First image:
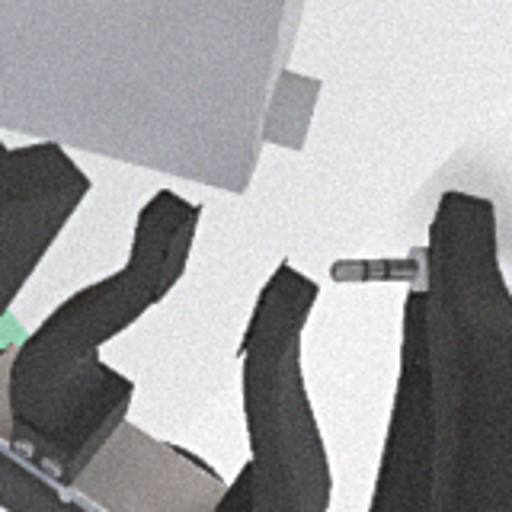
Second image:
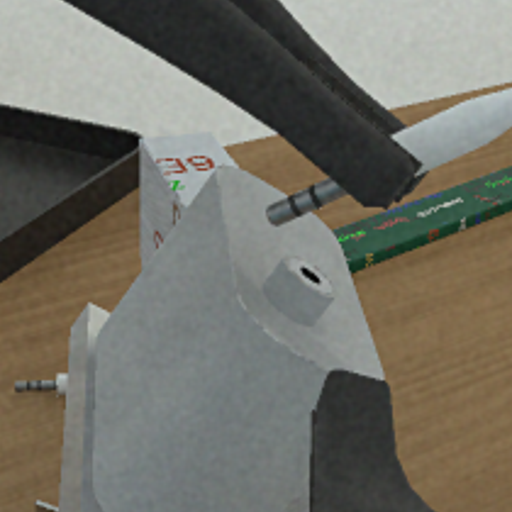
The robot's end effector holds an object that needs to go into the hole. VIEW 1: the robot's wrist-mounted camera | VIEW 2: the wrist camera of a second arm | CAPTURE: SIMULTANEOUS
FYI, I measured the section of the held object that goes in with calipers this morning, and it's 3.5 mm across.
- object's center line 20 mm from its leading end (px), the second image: (386, 163)
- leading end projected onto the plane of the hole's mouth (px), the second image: (234, 265)
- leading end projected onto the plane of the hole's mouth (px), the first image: (270, 254)
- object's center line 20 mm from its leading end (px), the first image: (448, 267)
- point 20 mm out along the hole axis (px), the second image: (381, 182)
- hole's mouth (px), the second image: (310, 275)
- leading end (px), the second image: (270, 217)
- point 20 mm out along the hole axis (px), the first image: (440, 153)
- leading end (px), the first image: (332, 272)

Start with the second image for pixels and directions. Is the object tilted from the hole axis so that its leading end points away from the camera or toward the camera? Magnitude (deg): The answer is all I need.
3 deg away

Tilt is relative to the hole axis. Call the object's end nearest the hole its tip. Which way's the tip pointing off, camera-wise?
Away from the camera.
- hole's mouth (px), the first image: (312, 116)
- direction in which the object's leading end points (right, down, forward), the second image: [-0.87, 0.40, 0.28]

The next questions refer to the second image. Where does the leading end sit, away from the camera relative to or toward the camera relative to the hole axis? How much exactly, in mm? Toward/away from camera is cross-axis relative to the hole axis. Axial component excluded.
18.6 mm toward

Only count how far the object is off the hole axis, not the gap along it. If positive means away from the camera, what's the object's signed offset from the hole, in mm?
-18.6 mm

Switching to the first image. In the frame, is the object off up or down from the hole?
down

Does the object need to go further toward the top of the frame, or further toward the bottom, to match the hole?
Further toward the top

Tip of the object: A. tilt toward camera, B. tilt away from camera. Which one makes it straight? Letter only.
B

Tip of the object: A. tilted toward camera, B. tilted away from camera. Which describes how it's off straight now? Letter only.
A
